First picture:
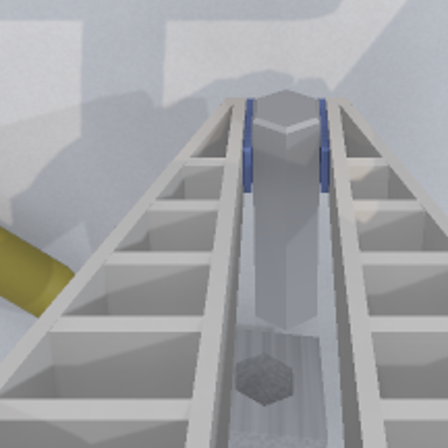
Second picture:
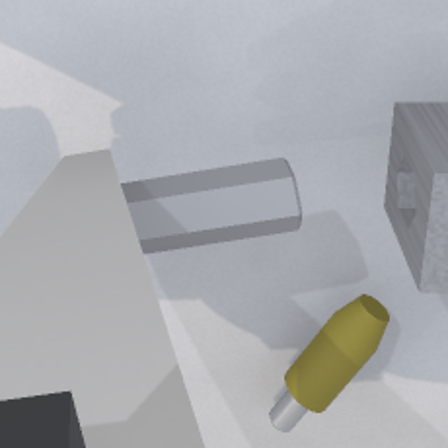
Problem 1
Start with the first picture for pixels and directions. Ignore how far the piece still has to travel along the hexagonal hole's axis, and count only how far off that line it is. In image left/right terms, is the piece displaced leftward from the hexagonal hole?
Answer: No
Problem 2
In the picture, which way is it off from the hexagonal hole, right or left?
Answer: right
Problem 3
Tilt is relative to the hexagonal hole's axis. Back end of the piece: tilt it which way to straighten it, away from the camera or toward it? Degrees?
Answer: Away from the camera, 8°
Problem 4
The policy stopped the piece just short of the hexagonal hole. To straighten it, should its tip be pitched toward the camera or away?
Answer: Its tip should be pitched toward the camera.
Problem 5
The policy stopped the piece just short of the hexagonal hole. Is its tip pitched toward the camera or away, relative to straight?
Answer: Its tip is pitched away from the camera.
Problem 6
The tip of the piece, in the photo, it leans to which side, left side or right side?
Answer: right
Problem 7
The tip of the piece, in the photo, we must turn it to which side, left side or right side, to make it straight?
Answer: left
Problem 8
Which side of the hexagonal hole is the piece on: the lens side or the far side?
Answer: the lens side
